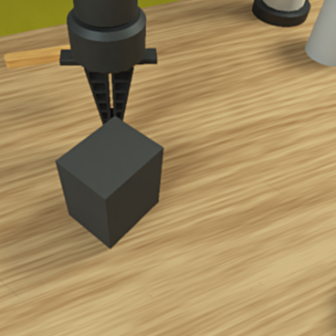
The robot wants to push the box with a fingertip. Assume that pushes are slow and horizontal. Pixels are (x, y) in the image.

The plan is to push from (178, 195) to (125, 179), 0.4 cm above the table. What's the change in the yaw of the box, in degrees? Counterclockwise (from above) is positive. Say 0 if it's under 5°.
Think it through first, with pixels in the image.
In the image, it goes mostly left.
The center of mass is at (112, 183). Projected to the push's height, it's at (114, 206).
The push's line passes above the center of mass.
Pushing left, above the center of mass, turns it counterclockwise.
Answer: 43
